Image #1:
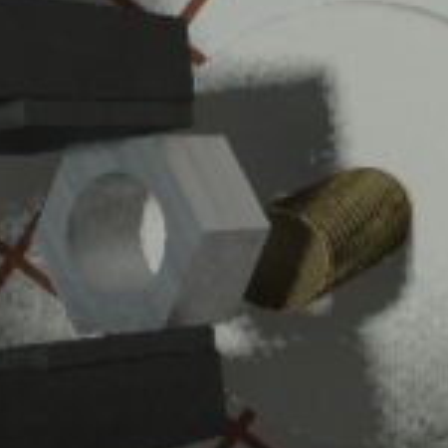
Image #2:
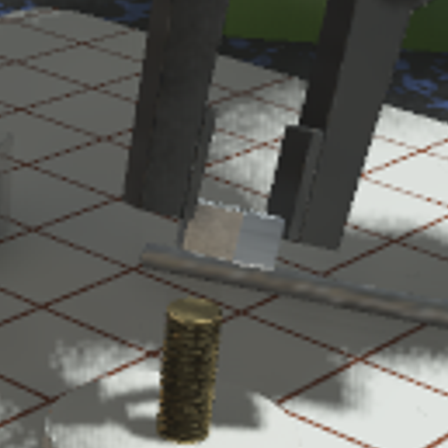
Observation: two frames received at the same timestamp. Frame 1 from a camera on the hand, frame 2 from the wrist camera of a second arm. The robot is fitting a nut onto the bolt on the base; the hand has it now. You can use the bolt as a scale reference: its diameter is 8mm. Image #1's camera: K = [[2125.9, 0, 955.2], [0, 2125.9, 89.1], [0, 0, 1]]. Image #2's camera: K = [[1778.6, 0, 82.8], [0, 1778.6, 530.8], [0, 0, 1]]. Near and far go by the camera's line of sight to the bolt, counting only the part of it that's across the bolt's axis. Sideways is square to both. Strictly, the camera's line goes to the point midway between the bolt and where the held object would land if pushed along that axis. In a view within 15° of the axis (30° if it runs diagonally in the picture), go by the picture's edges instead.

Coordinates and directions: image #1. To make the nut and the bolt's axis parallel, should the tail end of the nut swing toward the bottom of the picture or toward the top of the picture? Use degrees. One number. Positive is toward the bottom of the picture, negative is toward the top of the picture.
15
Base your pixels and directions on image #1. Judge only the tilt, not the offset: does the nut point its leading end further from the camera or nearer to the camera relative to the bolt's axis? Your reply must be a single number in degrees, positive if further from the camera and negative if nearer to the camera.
-13
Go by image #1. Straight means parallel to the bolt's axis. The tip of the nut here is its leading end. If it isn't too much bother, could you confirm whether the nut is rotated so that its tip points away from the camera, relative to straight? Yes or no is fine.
No
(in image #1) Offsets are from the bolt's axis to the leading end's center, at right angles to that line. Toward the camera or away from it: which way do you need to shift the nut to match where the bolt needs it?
Toward
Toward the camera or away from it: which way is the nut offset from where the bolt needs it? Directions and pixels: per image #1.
Away
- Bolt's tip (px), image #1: (274, 261)
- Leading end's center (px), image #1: (188, 231)
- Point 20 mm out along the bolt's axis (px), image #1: (149, 325)
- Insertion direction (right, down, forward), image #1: [0.08, -0.12, 0.99]
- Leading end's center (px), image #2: (223, 258)
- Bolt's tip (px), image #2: (194, 308)
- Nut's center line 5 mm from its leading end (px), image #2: (231, 221)
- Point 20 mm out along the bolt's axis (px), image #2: (209, 169)
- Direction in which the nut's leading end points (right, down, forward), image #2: [-0.21, 0.95, 0.23]
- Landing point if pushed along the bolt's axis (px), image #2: (218, 300)
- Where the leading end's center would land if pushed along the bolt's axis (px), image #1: (226, 215)
